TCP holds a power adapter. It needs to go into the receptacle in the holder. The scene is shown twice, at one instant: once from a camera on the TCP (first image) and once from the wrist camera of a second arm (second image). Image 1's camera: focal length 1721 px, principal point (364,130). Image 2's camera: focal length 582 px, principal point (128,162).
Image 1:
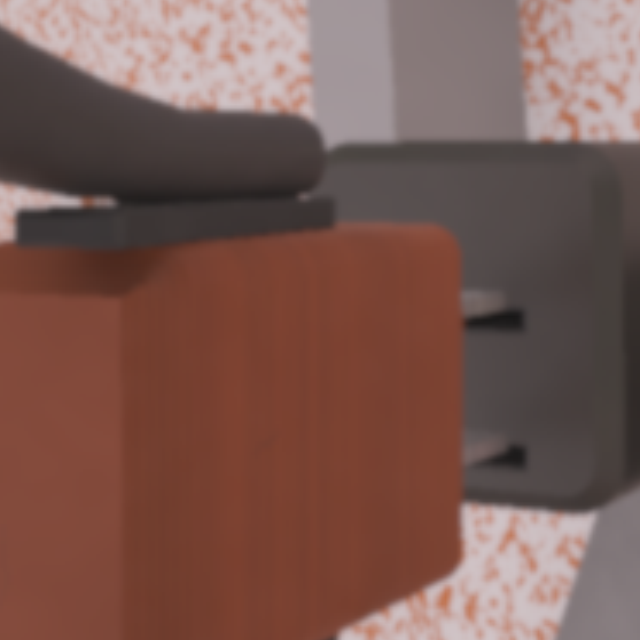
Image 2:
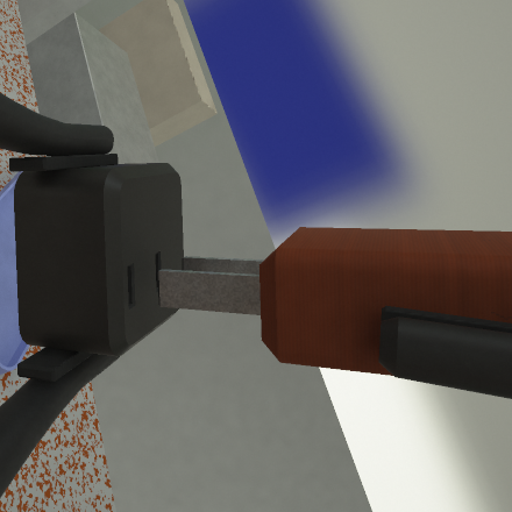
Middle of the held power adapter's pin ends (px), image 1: (476,369)
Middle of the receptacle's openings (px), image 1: (490,387)
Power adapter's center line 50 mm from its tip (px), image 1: (156,451)
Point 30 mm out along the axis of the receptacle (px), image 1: (332,433)
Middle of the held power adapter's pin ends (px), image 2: (171,279)
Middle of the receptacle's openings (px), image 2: (145,278)
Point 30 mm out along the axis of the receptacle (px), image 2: (314,289)
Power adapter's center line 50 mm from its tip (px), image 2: (486,299)
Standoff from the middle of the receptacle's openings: 4.3 mm
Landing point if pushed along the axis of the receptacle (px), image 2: (150,278)
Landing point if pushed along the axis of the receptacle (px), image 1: (495,363)
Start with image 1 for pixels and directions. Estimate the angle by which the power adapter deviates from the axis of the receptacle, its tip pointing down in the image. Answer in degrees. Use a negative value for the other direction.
0
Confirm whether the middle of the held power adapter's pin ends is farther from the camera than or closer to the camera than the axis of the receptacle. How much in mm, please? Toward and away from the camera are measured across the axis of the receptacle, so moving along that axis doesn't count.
Closer, 1.1 mm
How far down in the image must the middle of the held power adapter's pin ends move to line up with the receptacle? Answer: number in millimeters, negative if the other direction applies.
1.9
